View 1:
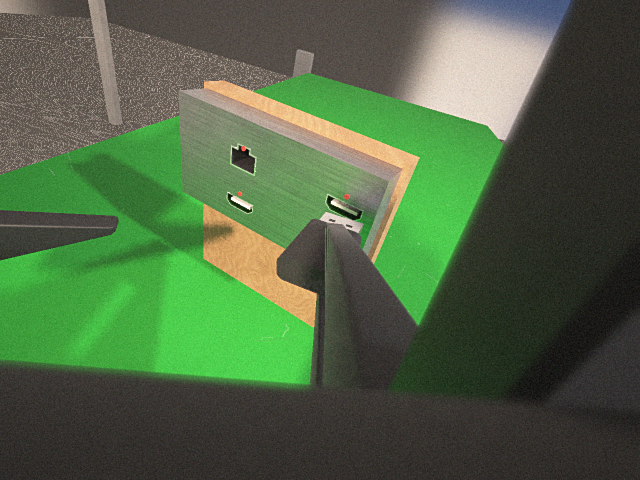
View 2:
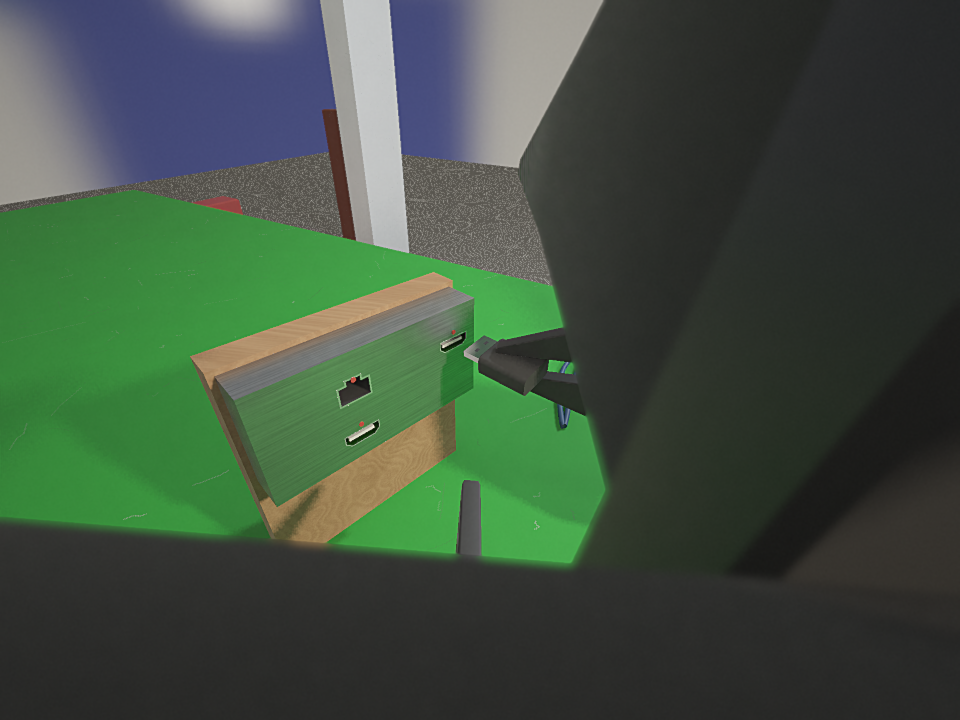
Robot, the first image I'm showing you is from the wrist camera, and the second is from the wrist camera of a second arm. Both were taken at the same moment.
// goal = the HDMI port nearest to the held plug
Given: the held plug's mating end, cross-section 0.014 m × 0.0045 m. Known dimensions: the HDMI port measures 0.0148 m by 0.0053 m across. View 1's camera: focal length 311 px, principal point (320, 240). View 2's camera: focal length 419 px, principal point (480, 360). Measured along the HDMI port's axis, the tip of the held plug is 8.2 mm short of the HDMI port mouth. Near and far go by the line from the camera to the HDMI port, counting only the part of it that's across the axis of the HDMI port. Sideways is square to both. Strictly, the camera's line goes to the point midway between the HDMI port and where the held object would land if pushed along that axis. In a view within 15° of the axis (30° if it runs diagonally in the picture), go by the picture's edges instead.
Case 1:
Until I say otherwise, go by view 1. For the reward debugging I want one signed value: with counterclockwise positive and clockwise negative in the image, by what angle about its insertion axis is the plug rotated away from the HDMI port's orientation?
5°
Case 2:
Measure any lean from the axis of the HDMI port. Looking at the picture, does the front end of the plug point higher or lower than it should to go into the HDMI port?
higher
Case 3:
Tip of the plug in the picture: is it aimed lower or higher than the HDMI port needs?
higher
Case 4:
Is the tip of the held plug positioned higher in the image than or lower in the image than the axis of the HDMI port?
lower
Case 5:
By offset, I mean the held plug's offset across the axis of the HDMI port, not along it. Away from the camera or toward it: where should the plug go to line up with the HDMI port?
Away from it
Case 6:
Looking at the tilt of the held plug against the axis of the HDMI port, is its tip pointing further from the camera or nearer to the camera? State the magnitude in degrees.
further, 1°
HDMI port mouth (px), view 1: (343, 209)
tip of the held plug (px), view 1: (343, 222)
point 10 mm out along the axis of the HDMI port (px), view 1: (331, 218)
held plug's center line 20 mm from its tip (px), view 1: (321, 254)
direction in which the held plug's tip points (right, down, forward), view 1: [0.39, -0.52, 0.76]
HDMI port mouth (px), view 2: (453, 342)
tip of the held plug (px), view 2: (473, 346)
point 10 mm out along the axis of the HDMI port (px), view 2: (469, 351)
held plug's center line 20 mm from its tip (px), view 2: (512, 365)
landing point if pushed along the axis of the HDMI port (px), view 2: (460, 339)
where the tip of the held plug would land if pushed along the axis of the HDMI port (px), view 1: (352, 214)
